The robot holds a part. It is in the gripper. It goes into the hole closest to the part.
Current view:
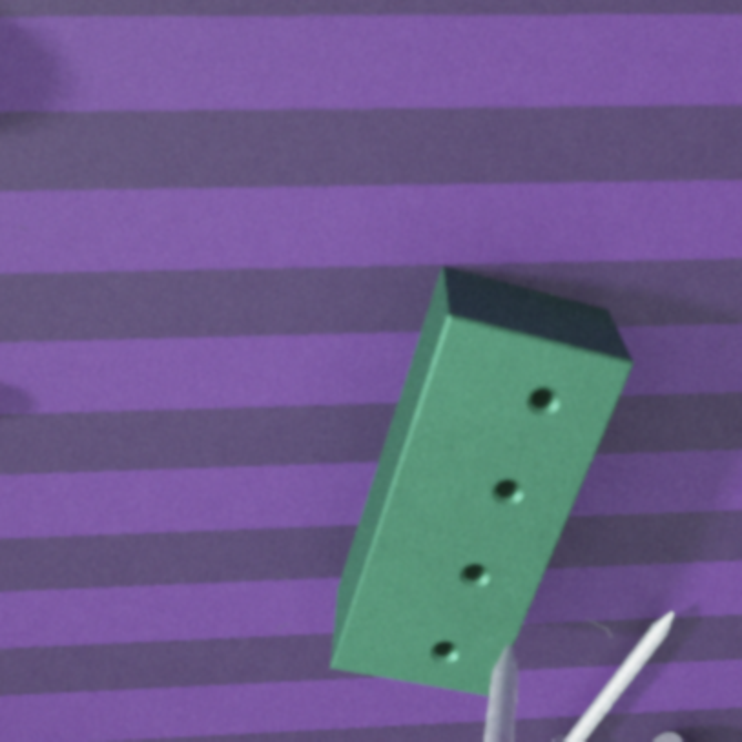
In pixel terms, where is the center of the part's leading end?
(509, 645)
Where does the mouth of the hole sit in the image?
(507, 492)
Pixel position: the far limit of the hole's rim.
(509, 501)
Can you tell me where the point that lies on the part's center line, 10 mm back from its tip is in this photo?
(501, 711)
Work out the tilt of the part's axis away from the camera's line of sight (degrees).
45.0 degrees
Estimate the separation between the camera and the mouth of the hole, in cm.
15.1 cm
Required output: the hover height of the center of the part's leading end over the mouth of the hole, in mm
35.2 mm
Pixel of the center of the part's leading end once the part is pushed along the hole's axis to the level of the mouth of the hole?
(484, 478)
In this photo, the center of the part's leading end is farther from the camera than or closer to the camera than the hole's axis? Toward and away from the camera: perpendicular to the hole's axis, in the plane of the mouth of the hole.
closer
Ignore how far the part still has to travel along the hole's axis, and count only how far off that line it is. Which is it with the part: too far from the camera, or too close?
Too close to the camera, 3.3 mm.
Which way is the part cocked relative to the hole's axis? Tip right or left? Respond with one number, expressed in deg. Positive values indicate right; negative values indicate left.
+10.9
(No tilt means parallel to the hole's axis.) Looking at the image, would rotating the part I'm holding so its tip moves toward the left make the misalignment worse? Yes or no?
No
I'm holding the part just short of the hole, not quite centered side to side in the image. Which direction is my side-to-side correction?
Rightward.
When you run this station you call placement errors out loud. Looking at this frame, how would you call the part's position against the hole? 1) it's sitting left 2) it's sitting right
1
